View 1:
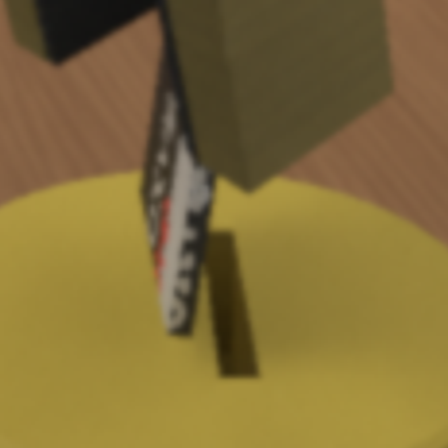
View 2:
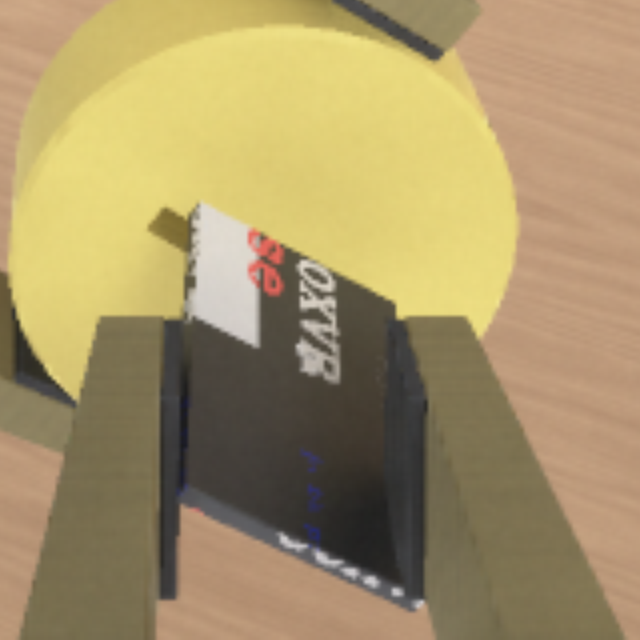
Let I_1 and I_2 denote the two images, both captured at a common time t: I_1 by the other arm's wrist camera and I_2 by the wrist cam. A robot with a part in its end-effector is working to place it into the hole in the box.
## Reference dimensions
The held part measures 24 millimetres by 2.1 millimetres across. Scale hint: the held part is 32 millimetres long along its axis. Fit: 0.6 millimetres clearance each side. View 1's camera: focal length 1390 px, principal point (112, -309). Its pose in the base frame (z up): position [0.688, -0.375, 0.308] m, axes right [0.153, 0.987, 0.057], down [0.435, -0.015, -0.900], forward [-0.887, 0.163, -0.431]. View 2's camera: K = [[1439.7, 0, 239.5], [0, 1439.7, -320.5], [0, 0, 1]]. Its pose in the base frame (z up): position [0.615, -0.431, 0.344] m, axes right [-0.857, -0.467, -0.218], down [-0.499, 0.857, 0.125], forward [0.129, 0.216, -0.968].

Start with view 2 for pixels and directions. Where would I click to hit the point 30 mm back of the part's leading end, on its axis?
(301, 529)

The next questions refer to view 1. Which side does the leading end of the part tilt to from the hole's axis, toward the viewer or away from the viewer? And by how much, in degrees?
away, 1.2 degrees

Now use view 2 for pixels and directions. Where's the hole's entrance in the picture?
(251, 273)

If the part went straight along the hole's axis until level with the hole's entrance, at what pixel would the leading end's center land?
(289, 237)

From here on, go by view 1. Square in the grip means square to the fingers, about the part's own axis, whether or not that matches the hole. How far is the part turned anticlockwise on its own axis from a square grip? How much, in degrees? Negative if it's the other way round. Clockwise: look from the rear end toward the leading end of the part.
-31.9

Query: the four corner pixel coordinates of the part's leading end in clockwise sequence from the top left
(139, 193), (160, 195), (192, 339), (166, 337)

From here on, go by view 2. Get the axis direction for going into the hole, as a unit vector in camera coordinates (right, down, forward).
[-0.10, -0.29, 0.95]

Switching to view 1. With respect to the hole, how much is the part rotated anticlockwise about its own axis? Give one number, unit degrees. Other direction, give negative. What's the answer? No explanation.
4.5

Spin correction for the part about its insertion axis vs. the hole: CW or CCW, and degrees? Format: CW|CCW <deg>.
CW 4.5

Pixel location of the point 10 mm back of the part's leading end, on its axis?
(179, 155)

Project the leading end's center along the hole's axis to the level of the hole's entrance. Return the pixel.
(162, 294)

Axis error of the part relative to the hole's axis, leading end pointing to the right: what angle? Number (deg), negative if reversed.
-8.1

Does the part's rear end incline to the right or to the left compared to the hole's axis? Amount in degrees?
right, 8.1 degrees

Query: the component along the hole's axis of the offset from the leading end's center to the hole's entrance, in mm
3.2 mm

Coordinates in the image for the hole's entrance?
(227, 296)

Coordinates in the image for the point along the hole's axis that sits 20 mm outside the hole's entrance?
(228, 82)

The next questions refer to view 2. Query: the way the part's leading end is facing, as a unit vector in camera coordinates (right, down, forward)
[0.01, -0.38, 0.92]

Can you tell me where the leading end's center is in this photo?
(293, 257)

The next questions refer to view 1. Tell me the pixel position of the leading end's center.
(163, 259)

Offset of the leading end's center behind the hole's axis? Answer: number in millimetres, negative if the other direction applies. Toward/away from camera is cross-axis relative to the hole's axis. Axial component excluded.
0.1

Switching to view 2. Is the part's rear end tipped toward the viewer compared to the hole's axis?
no
